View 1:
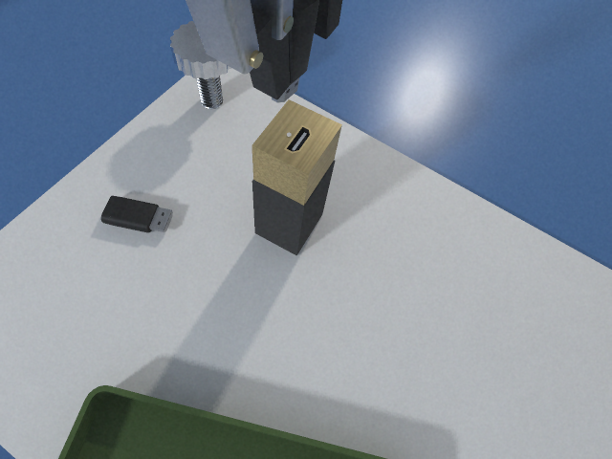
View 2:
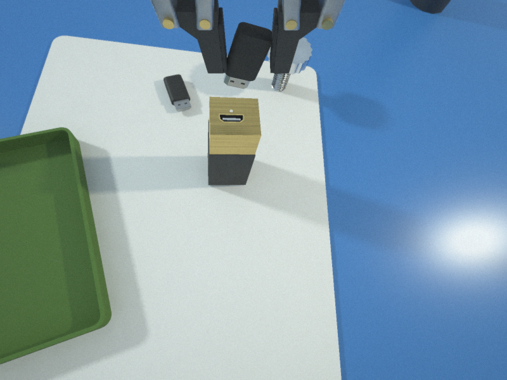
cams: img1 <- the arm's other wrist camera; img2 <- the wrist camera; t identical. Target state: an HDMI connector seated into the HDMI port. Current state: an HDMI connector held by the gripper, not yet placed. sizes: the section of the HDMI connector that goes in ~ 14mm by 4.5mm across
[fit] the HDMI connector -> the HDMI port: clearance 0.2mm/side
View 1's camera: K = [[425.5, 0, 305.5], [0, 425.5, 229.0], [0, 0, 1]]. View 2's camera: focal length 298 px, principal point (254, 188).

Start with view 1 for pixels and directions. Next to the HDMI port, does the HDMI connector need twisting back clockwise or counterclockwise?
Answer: counterclockwise
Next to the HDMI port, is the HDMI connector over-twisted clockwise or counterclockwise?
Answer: clockwise
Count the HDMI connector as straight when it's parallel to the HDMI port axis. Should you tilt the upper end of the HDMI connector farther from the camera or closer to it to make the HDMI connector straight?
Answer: closer
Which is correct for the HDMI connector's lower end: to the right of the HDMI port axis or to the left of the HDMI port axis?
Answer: Left
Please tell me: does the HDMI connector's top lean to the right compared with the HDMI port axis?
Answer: Yes
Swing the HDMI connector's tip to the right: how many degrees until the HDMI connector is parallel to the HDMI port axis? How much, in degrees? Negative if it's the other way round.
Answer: 4
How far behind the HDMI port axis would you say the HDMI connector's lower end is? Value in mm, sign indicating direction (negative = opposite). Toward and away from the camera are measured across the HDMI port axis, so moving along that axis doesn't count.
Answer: 4.5
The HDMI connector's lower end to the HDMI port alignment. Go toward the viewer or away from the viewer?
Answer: Toward
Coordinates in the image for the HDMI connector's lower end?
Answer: (286, 94)
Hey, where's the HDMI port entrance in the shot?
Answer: (299, 140)
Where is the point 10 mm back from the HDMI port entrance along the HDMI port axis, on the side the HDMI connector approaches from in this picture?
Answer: (301, 124)
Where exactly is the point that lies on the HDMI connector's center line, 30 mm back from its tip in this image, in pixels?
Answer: (296, 20)
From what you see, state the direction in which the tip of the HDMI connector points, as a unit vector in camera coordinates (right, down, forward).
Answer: [-0.16, 0.58, 0.80]
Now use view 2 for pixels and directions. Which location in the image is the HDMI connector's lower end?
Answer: (235, 84)
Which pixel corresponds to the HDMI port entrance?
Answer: (231, 118)
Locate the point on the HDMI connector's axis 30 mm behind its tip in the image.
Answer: (251, 43)
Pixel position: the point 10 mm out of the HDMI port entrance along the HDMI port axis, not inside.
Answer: (233, 108)
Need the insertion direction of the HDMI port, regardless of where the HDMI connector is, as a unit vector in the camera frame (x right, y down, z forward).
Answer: [-0.15, 0.36, 0.92]
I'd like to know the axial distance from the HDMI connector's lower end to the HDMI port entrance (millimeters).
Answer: 21.5 mm
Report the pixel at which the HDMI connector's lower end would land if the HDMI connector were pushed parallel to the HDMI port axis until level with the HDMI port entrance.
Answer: (232, 107)
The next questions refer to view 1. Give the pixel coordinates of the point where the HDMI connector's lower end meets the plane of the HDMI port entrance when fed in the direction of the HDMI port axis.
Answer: (284, 130)
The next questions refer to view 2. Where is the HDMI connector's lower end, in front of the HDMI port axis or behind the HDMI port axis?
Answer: Behind
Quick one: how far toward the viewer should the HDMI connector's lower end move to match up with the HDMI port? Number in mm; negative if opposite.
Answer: 8.4
